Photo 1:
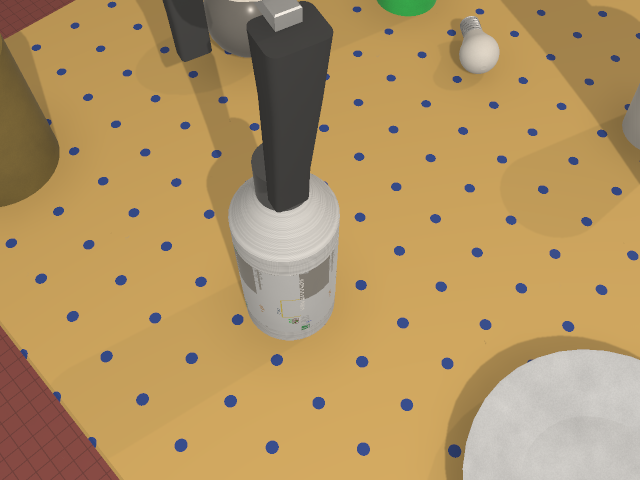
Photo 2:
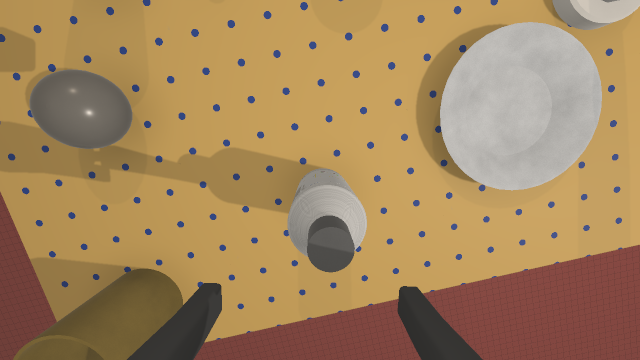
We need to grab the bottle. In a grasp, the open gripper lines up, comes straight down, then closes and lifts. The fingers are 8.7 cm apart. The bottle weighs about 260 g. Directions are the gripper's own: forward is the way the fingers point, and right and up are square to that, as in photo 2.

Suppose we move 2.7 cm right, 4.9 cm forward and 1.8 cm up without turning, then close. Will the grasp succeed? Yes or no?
Yes

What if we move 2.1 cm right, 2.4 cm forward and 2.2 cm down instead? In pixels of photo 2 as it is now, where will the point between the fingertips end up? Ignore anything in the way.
(346, 309)

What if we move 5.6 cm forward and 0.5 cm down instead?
(311, 258)

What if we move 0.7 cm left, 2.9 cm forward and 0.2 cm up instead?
(300, 268)
